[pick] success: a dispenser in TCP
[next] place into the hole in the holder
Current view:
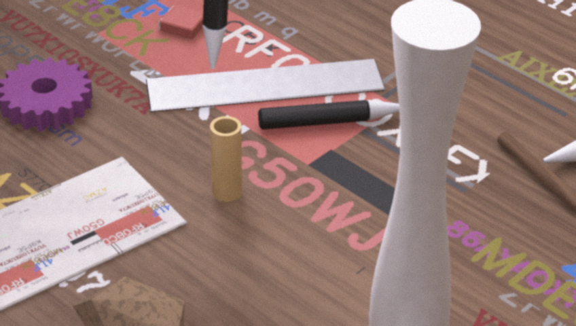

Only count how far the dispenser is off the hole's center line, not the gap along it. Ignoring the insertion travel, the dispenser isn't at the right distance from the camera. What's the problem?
It's too far from the camera.
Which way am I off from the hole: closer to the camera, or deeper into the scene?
Deeper into the scene.
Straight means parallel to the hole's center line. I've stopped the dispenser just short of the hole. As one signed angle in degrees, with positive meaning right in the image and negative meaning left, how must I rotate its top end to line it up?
-4°
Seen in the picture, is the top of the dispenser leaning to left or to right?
right
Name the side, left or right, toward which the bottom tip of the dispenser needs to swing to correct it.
right
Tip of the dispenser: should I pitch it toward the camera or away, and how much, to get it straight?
Away, 11°
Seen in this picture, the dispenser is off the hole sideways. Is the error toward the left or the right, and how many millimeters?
Toward the left, 4 mm
